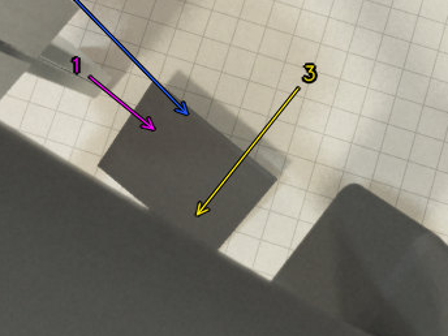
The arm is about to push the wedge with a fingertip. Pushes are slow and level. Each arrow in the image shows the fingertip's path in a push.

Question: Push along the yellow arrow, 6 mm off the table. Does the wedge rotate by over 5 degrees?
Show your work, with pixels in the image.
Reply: The push goes from (298, 88) to (197, 214).
In the image, it goes mostly down.
The center of mass is at (193, 161).
The push's line passes right of the center of mass.
Pushing down, right of the center of mass, turns it clockwise.
Answer: Yes.
